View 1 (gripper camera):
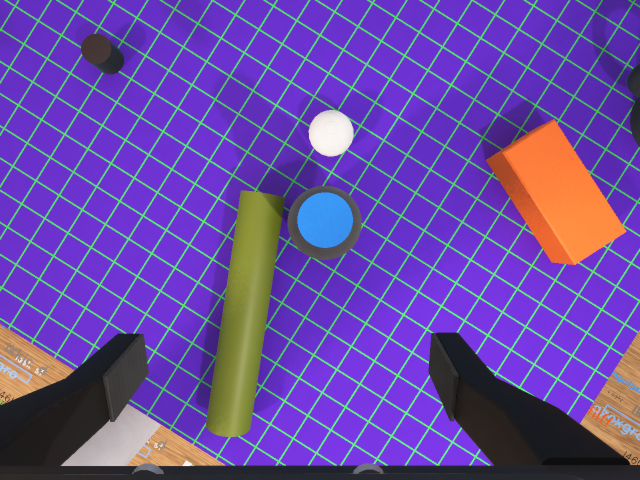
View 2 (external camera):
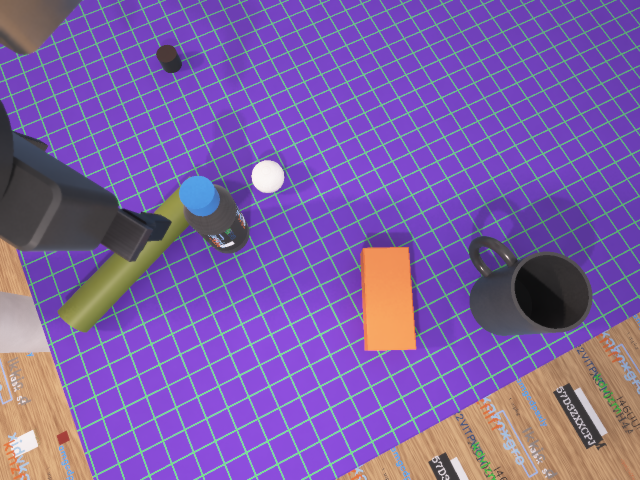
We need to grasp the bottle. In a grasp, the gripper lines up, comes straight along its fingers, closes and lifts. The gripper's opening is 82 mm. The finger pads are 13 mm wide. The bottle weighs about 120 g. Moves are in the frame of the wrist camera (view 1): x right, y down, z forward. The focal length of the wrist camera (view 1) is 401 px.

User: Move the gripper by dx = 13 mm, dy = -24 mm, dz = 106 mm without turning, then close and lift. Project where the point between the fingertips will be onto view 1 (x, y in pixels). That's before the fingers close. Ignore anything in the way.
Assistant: (325, 255)

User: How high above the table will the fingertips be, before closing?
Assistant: 107 mm

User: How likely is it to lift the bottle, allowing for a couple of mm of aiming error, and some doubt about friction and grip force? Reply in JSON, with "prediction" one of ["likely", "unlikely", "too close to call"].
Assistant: {"prediction": "unlikely"}

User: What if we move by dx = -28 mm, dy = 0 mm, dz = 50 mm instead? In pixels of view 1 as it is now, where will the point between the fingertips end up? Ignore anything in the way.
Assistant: (229, 319)

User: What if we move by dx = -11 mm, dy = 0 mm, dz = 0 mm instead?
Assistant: (249, 352)
